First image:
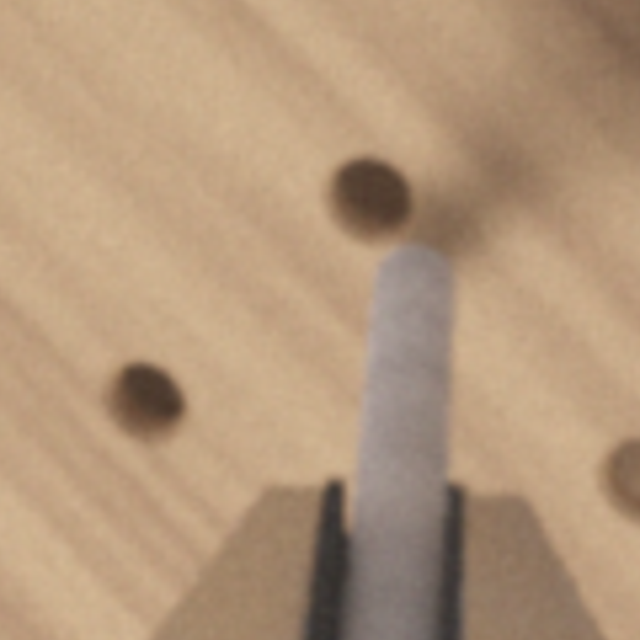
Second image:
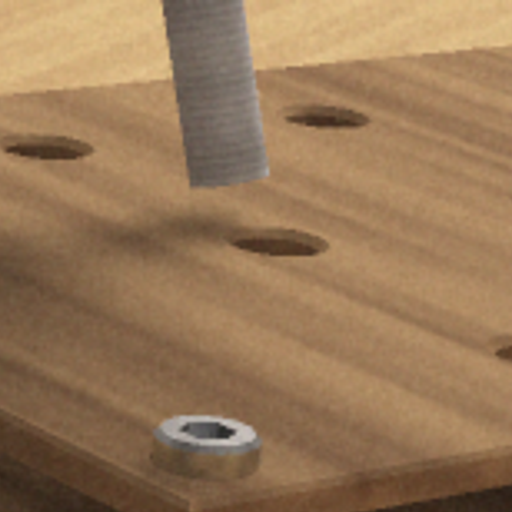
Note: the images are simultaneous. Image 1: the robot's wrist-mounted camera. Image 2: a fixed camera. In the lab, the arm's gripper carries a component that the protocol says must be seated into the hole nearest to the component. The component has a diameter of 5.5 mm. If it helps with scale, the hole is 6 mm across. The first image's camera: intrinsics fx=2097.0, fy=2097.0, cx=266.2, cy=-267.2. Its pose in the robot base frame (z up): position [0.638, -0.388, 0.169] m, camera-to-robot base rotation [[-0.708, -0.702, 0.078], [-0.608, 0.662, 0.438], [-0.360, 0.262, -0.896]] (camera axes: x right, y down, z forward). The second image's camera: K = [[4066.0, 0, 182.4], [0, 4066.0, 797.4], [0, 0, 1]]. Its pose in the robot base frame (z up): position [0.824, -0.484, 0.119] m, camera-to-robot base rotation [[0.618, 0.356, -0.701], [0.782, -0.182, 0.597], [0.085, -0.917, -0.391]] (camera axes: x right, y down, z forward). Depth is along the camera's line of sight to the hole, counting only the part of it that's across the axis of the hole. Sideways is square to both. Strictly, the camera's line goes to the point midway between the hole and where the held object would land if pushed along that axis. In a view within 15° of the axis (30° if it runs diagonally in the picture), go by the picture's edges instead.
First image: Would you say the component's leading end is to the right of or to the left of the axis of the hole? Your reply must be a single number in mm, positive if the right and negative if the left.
5.5
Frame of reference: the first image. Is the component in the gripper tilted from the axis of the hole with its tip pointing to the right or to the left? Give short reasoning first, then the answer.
Tip at (415, 280)
30 mm back along its center line: (392, 615)
If it were straight, that would be at (252, 553)
The difference has a component of 152.6 px to the right
At about 18.95 px/mm, that's 152.6 / 18.95 = 8.1 mm
Its back end leans asin(8.1 / 30) = 16° that way, so its tip points to the left
Answer: left
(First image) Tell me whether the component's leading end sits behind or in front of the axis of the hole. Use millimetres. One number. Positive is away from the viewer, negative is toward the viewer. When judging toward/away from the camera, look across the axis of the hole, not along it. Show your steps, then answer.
The first image: tip at (415, 280), hole at (369, 200)
The second image: tip at (229, 180), hole at (276, 241)
Let g be the gap along the axis, d the offset away from the first image's camera, and s the offset to the right in the first image
s ≈ 5.5 mm
In the first image it looks 2.6 mm out along the axis: 0.55 g + 0.83 d - 0.03 s = 2.6
In the second image it looks 3.8 mm out along the axis: 0.97 g + 0.21 d + 0.15 s = 3.8
Solving: g = 2.7 mm, d = 1.5 mm
Answer: 1.5
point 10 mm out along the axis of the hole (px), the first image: (320, 271)
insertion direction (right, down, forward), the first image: [0.36, -0.26, 0.90]
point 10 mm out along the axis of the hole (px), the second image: (290, 96)
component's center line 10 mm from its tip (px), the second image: (207, 34)
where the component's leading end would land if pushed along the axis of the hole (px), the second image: (226, 220)
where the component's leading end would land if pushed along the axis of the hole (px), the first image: (427, 260)
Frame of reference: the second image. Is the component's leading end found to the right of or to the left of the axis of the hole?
left
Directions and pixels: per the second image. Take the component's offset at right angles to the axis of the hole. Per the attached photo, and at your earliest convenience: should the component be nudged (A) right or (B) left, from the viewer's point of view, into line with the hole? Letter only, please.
A
